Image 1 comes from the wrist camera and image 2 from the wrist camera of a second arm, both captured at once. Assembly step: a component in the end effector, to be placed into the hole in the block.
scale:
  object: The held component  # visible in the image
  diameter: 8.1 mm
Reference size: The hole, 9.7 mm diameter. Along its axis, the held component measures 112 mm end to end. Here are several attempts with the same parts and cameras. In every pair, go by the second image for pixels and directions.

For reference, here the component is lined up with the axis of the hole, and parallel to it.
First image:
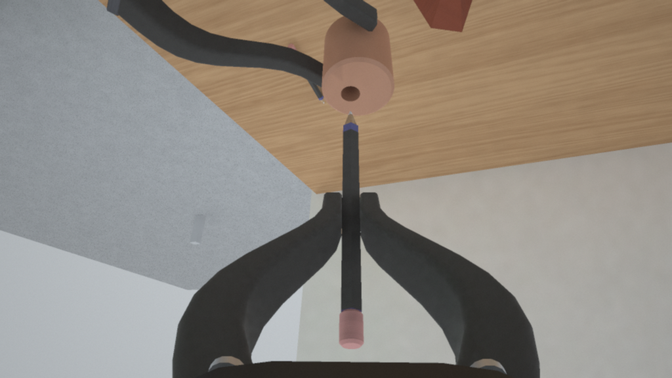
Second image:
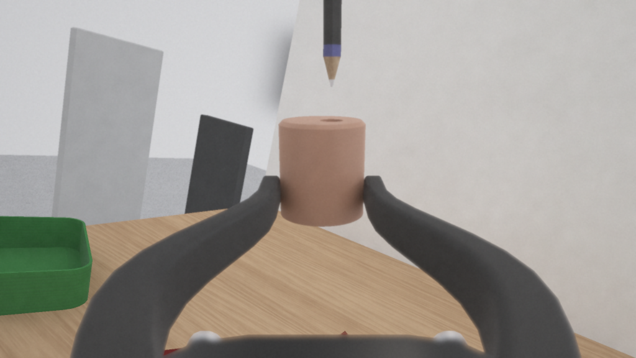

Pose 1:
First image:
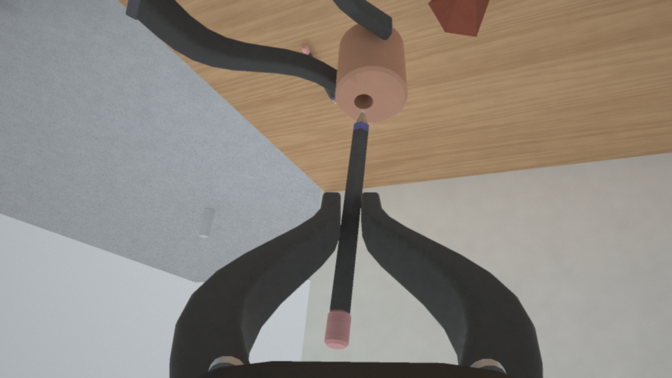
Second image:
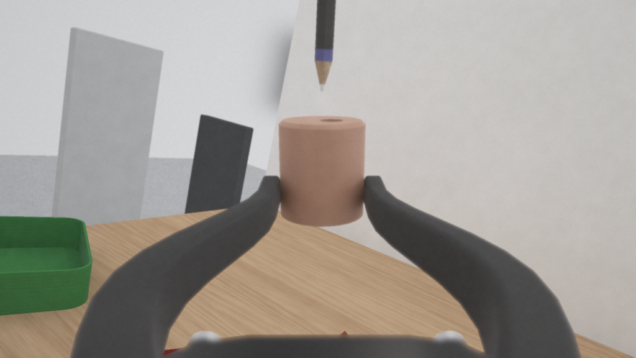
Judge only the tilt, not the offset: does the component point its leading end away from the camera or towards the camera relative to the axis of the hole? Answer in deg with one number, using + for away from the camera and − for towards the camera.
3
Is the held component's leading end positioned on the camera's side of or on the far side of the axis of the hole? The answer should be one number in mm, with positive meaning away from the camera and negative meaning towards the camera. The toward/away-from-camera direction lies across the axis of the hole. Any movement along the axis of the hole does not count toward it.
-2.7
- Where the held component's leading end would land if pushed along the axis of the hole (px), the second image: (321, 121)

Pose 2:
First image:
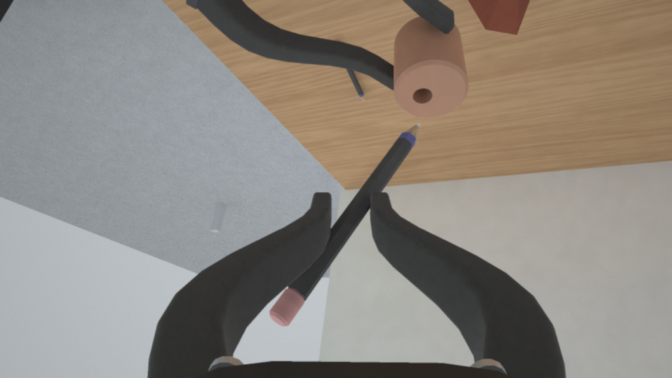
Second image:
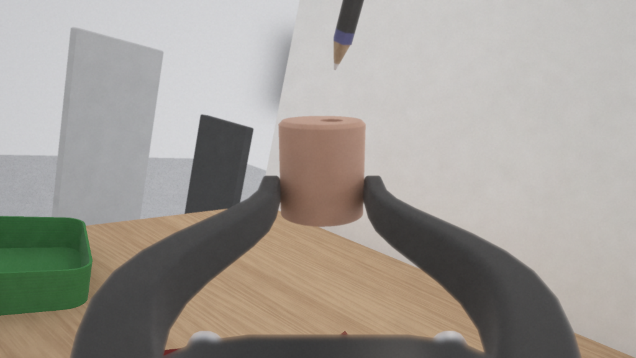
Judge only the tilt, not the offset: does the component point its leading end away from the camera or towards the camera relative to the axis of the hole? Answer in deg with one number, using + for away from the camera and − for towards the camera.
23
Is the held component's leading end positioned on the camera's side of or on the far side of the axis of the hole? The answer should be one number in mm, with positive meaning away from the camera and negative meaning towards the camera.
-2.0
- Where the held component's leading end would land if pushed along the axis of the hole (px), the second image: (334, 121)
